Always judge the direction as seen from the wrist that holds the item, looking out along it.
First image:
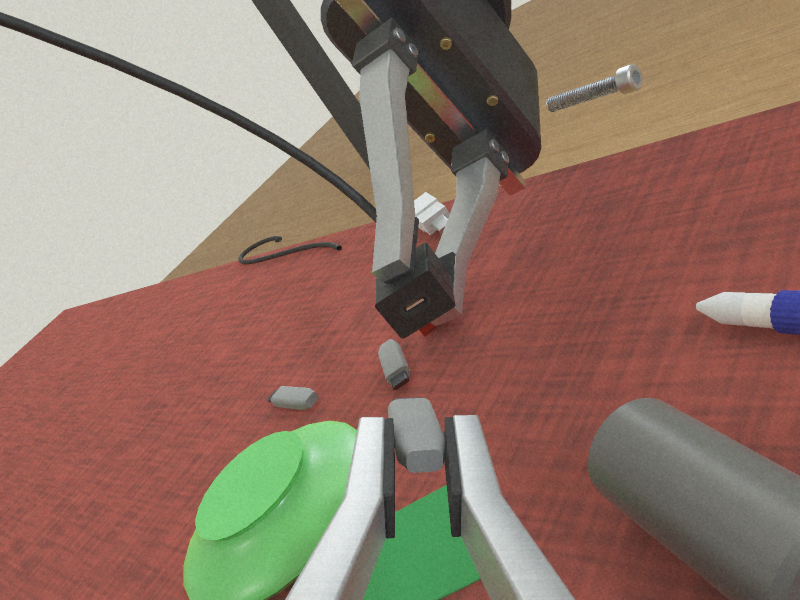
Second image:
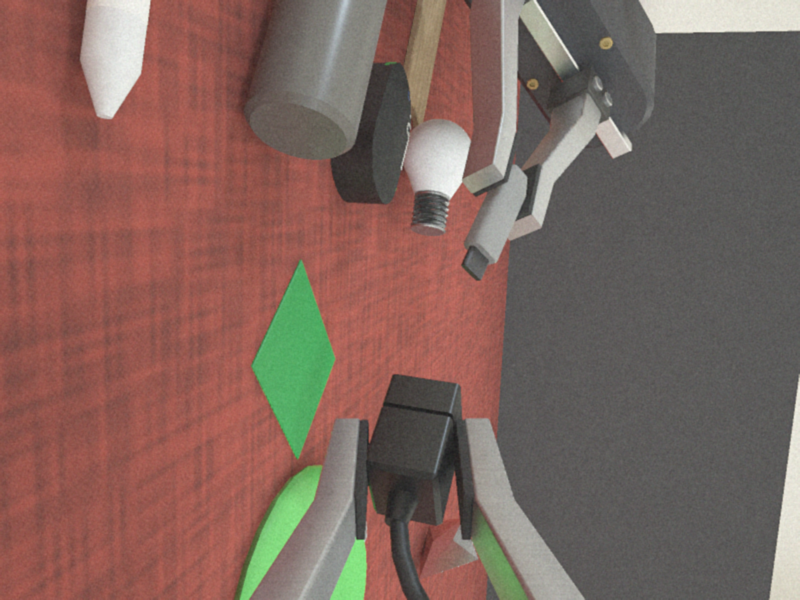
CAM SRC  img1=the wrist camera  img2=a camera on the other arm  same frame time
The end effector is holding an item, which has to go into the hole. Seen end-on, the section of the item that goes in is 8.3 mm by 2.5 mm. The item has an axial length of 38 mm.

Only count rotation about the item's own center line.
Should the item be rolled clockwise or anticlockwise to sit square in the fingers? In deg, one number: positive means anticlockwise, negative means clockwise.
-1
